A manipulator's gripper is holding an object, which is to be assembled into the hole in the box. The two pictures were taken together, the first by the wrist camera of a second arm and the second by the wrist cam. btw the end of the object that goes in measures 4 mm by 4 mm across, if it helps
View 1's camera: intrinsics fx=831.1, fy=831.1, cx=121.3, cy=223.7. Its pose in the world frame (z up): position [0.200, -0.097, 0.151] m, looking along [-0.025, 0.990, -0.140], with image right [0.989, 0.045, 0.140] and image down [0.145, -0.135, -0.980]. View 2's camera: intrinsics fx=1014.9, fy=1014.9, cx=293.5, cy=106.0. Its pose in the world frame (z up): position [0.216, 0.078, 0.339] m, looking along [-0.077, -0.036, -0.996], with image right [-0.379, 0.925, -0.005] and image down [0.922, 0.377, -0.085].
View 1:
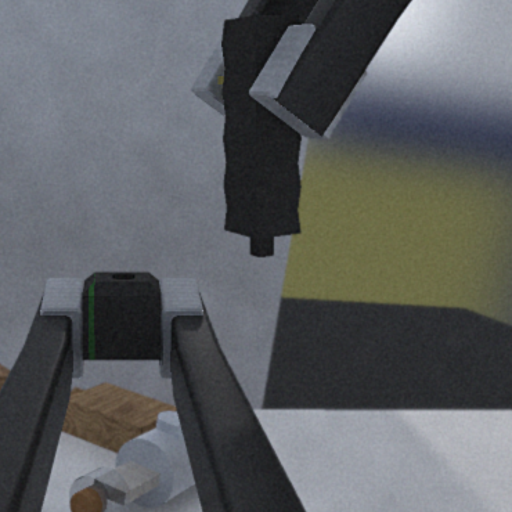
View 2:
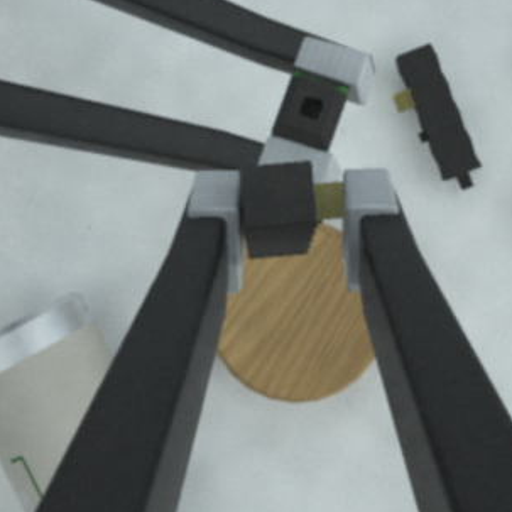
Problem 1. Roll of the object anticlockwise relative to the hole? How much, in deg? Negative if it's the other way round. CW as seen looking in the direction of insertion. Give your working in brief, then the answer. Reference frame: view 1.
Across its tip, its midline runs from (253, 256) to (269, 254)
Matched to the hole, that would run from (252, 255) to (271, 254)
So it's rolled about 25° anticlockwise
Answer: 25
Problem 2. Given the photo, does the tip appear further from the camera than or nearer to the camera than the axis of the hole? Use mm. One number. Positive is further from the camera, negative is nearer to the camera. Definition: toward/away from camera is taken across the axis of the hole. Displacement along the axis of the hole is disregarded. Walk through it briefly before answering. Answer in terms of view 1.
View 1: tip at (261, 255), hole at (123, 276)
View 2: tip at (276, 233), hole at (311, 107)
Let g be the gap along the axis, d the offset away from view 1's camera, and s the offset to the right in view 1
s ≈ 28.7 mm
In view 1 it looks 4.4 mm out along the axis: 0.97 g + 0.24 d - 0.02 s = 4.4
In view 2 it looks -4.7 mm across the axis (right is positive): 0.95 d - 0.32 s = -4.7
Solving: g = 4.0 mm, d = 4.7 mm
Answer: 4.7
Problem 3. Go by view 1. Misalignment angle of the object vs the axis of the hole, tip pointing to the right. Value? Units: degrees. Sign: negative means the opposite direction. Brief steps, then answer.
Tip at (261, 255)
30 mm back along its center line: (261, 111)
If it were straight, that would be at (266, 111)
The difference has a component of 5.2 px to the left
At about 4.97 px/mm, that's 5.2 / 4.97 = 1.0 mm
Its back end leans asin(1.0 / 30) = 2° that way, so its tip points to the right
Answer: 2
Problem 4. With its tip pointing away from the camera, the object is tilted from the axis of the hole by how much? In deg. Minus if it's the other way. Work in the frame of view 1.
0
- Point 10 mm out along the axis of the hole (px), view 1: (123, 229)
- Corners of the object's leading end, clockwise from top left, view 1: (248, 254), (264, 252), (275, 255), (259, 258)
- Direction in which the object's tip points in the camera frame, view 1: [0.03, 0.98, 0.17]
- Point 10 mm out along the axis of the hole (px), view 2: (312, 96)
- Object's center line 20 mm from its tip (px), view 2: (276, 219)
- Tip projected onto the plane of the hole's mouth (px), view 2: (276, 235)
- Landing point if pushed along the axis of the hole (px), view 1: (261, 273)
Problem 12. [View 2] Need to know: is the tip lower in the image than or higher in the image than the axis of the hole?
Lower
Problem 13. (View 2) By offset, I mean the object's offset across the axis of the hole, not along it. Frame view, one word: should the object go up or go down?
up
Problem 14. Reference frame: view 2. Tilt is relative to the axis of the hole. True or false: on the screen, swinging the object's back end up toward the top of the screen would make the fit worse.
True
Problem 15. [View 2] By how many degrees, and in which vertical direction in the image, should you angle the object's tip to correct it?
2° up
